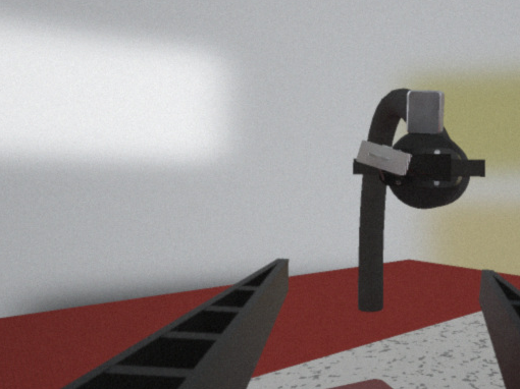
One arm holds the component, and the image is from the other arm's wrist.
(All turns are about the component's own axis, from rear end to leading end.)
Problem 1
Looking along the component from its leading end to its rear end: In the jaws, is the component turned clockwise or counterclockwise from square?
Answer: Clockwise
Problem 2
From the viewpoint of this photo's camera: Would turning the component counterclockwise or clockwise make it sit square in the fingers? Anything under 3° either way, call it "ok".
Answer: Counterclockwise
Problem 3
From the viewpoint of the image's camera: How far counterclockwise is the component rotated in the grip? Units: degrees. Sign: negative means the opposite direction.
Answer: -16.7
